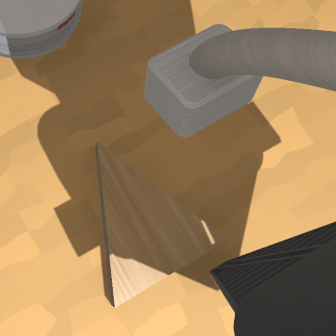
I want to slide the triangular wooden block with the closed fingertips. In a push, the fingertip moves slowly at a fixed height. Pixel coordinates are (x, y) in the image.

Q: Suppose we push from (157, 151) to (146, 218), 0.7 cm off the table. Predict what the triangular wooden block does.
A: It slides along with almost no turn.
